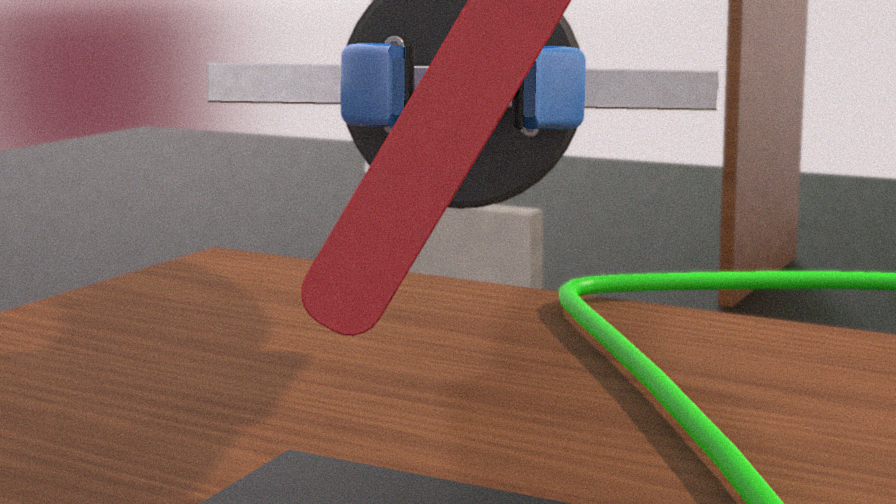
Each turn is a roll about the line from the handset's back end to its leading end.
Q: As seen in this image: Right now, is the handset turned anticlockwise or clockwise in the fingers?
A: clockwise
